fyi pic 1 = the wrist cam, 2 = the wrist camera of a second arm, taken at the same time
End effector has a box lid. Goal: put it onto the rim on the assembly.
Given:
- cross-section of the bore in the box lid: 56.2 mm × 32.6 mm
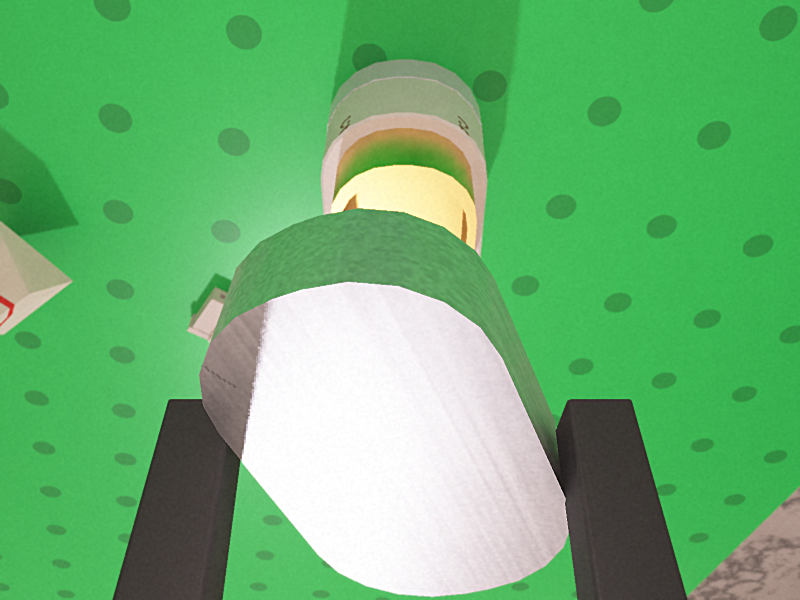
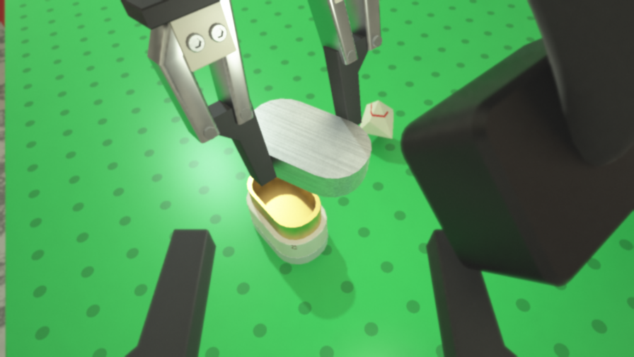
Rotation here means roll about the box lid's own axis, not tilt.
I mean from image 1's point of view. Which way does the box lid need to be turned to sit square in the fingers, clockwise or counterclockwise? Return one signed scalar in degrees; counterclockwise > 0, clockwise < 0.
-23

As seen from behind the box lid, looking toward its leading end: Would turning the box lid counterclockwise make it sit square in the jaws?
no

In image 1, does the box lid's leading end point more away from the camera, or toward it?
away
